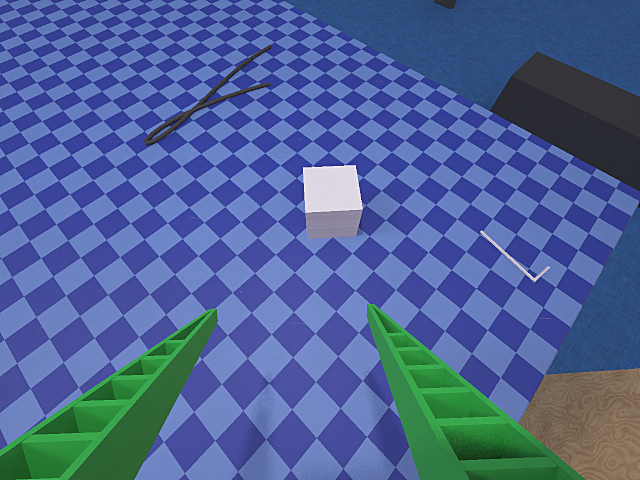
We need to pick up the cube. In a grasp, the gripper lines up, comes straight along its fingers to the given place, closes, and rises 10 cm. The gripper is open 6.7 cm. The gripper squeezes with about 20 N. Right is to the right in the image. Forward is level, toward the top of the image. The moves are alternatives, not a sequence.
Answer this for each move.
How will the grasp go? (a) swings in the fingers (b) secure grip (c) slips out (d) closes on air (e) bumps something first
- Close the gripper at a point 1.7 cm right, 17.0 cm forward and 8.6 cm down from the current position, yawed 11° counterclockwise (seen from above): d
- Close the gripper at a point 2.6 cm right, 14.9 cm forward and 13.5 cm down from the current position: b
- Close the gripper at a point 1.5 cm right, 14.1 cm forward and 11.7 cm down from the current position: e
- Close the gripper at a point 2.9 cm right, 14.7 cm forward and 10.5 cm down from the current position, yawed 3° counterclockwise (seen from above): b
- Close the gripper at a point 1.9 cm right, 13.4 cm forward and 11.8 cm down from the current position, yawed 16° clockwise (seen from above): e
